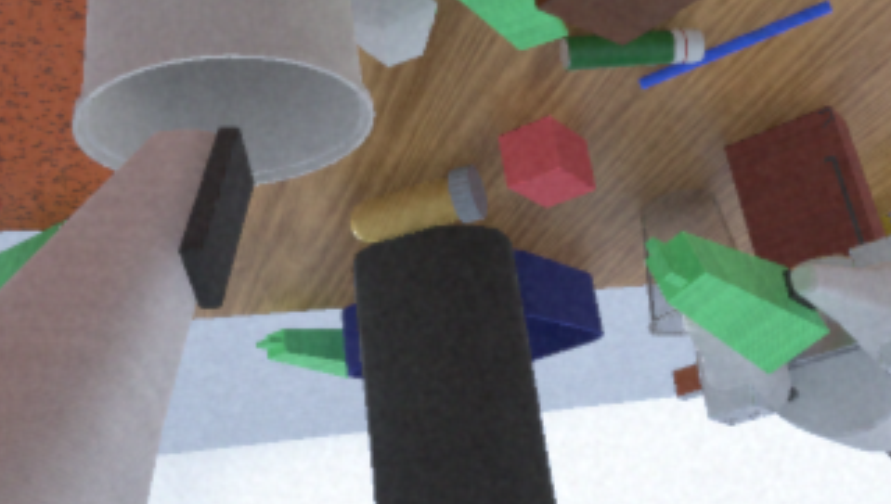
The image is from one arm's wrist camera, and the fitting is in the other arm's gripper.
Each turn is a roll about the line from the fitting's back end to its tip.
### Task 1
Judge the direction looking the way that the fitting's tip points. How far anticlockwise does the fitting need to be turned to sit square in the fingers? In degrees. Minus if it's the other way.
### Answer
18
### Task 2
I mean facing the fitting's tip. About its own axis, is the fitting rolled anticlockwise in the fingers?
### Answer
Yes
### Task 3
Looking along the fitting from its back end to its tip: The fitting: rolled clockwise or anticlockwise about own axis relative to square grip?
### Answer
Clockwise
